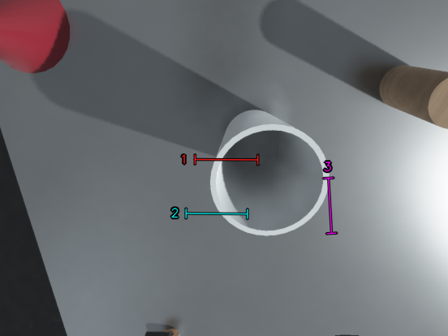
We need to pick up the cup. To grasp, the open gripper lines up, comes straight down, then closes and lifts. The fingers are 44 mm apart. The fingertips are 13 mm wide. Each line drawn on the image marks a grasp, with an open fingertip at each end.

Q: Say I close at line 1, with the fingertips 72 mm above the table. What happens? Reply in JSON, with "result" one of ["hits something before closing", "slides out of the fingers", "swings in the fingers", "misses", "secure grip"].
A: {"result": "secure grip"}
